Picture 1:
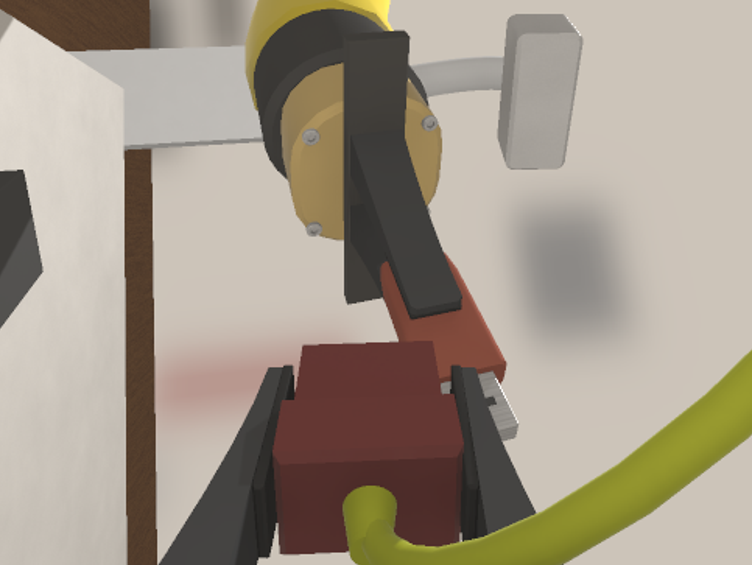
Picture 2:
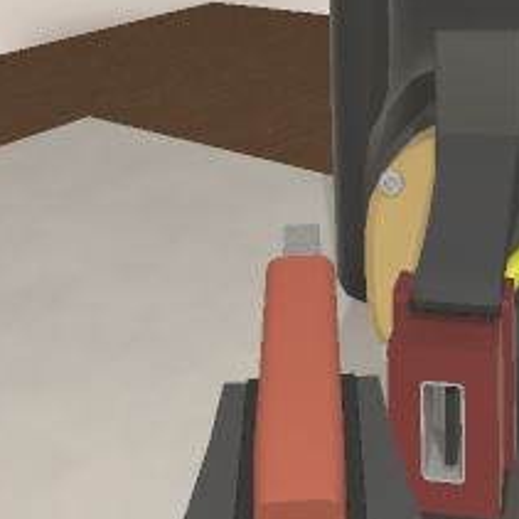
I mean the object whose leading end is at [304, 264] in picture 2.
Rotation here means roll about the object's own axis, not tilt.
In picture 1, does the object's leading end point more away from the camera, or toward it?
Toward
